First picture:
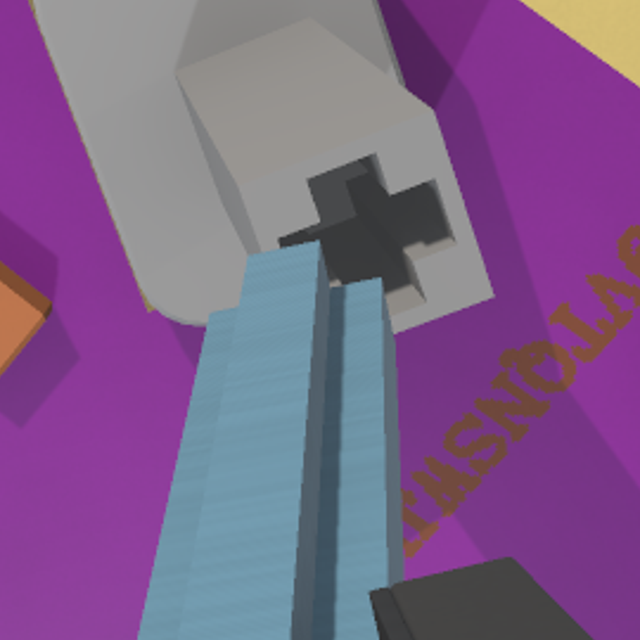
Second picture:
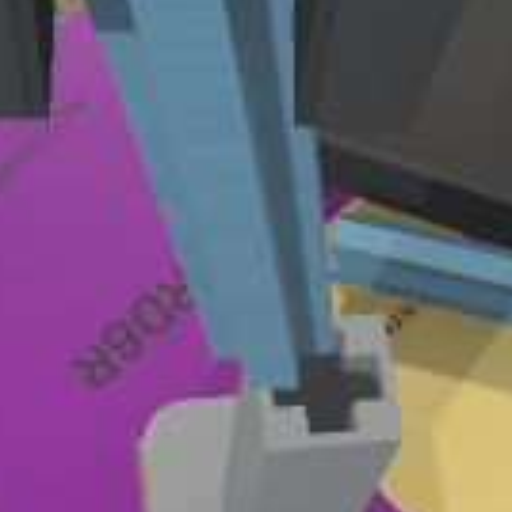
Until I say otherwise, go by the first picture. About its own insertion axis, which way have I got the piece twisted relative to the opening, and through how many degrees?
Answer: Clockwise, through 7 degrees.
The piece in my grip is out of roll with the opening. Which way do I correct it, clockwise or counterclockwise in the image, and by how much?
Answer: Counterclockwise, by 7°.
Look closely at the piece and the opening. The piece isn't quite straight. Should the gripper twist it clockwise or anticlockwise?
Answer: anticlockwise
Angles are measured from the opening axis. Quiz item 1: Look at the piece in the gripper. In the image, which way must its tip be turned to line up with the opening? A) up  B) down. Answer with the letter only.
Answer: B
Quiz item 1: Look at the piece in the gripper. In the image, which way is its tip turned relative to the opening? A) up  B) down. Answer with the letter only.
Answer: A
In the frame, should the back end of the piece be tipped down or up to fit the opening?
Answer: up
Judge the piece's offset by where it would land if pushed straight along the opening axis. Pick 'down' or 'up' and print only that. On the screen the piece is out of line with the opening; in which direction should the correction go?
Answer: up
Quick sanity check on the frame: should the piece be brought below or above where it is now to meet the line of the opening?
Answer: Above
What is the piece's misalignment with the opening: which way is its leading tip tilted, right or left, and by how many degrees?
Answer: Right, 9 degrees
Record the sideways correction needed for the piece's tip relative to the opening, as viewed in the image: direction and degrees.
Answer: Left, 9°
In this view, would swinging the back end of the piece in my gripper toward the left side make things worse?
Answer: Yes
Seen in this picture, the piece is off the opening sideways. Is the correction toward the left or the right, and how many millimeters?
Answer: Toward the right, 8.2 mm
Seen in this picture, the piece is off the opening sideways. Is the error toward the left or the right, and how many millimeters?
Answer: Toward the left, 8.2 mm
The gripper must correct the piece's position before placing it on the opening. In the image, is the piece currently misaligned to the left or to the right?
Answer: To the left
